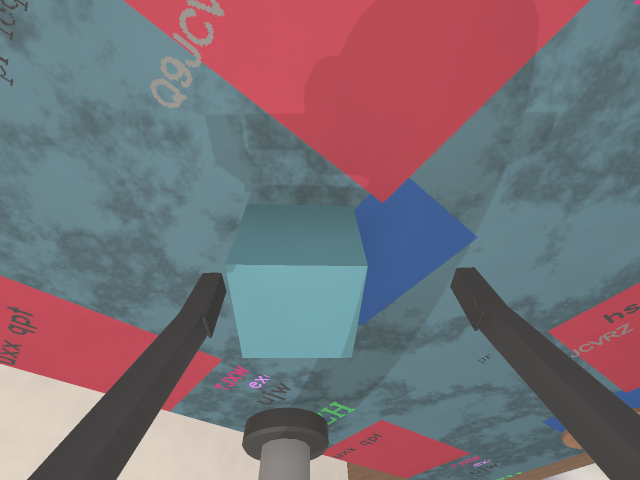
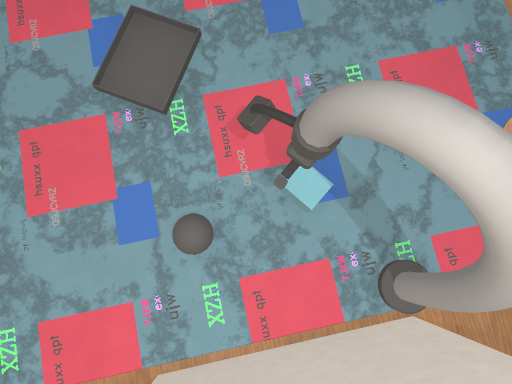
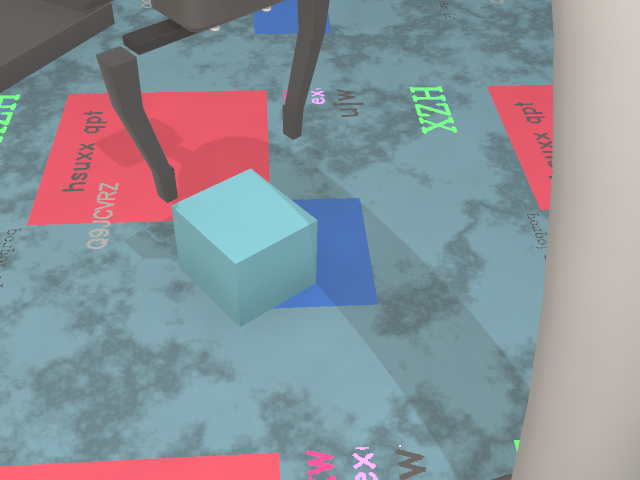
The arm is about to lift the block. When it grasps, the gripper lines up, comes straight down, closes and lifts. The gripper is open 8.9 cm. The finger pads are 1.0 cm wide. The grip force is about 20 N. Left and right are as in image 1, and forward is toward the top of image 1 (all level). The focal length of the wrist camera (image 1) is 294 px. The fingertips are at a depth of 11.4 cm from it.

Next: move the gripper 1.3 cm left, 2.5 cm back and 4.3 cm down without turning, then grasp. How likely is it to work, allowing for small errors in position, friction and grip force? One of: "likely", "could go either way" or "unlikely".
likely
